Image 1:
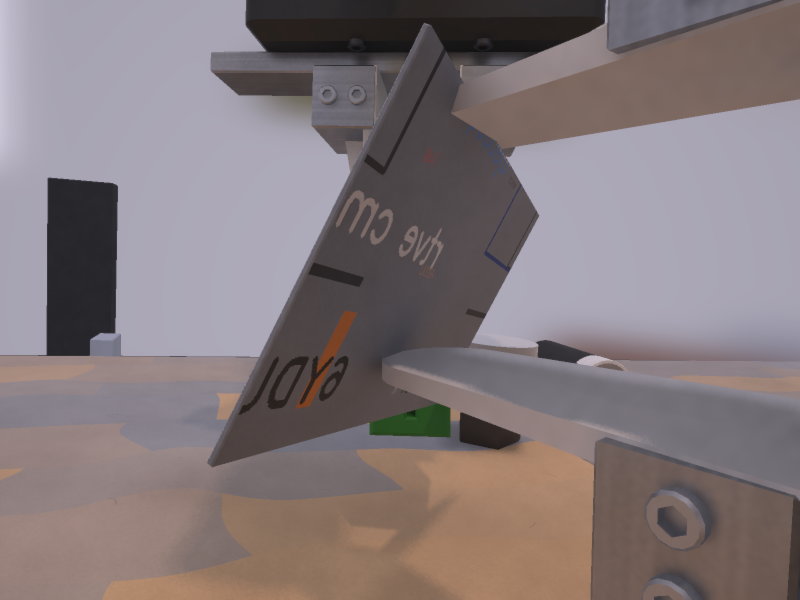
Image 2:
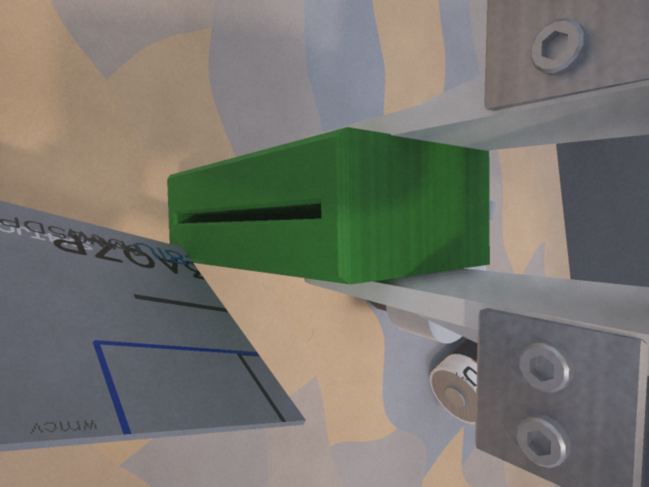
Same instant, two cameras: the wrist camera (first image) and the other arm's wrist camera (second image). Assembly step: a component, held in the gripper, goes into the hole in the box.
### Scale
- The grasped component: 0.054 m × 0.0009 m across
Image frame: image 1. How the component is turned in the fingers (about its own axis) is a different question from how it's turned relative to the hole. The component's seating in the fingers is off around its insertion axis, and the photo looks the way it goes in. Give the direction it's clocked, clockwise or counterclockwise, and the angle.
clockwise, 26°
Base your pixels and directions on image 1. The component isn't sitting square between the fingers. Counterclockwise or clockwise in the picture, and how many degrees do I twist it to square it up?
Counterclockwise, 26°
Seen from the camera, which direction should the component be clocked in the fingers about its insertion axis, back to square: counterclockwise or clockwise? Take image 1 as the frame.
counterclockwise
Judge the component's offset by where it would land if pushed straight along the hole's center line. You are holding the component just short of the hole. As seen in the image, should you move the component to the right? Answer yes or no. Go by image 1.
No
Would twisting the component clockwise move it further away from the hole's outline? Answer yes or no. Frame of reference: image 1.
Yes
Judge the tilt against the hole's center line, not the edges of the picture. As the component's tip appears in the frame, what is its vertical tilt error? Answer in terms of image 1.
Tip tilted down
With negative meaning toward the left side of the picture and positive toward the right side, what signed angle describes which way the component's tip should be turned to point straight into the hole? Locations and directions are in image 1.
-16°
